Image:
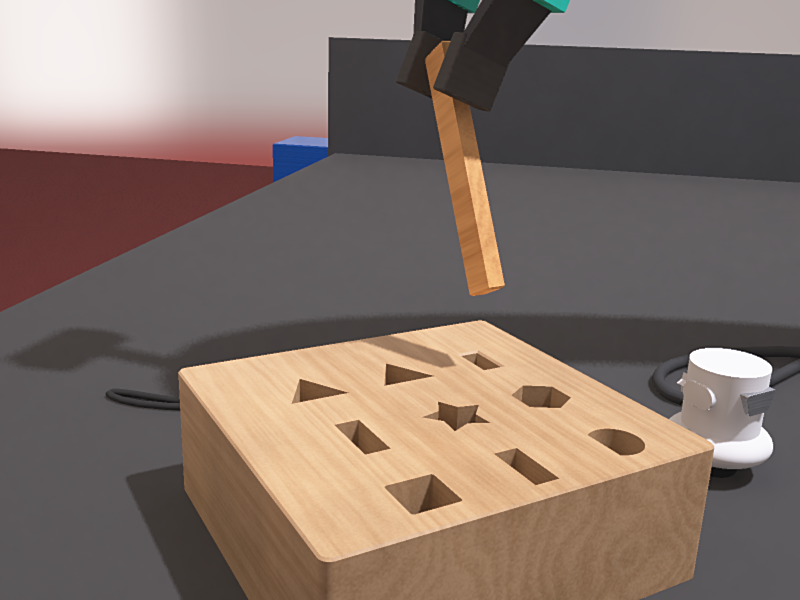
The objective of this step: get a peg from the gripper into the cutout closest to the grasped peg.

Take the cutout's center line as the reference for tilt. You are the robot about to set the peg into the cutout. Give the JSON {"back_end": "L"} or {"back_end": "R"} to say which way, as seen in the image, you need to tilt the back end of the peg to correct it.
{"back_end": "R"}

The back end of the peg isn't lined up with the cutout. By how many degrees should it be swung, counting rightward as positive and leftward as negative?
+15°

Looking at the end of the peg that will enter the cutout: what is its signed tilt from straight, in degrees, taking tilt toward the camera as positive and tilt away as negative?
22°

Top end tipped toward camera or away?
away

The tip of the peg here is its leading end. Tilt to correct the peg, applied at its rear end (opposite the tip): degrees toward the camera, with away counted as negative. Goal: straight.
22°

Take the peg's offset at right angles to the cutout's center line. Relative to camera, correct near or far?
Far

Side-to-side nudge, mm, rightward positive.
-1 mm

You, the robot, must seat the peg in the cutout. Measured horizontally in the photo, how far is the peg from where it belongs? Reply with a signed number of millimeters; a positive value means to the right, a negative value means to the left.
+1 mm
